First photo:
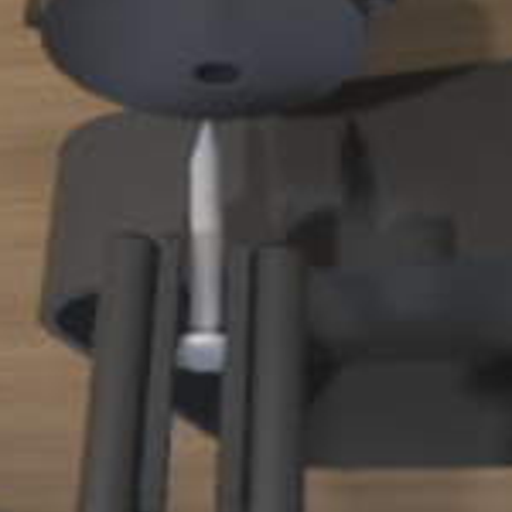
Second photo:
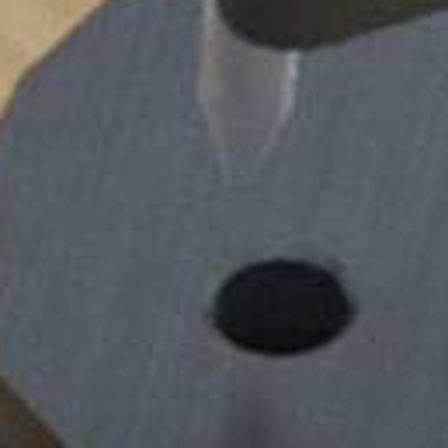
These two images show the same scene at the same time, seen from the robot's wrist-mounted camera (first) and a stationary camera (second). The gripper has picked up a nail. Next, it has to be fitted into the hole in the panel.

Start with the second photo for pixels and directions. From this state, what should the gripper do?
Tilt the nail's back end 4.8° to the left, pivoting on its tip. Move the nail 1 mm to the right. Then push it straight in.
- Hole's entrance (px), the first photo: (217, 76)
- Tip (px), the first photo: (207, 121)
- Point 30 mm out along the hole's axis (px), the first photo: (205, 347)
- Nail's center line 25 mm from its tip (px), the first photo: (207, 345)
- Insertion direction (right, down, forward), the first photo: [0.04, -0.86, 0.51]
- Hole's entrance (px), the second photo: (280, 300)
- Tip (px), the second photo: (238, 195)
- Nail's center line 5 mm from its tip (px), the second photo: (245, 96)
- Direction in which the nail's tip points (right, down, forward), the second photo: [-0.11, 0.65, 0.75]
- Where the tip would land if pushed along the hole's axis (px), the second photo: (243, 293)
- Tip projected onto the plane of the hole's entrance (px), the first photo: (209, 81)
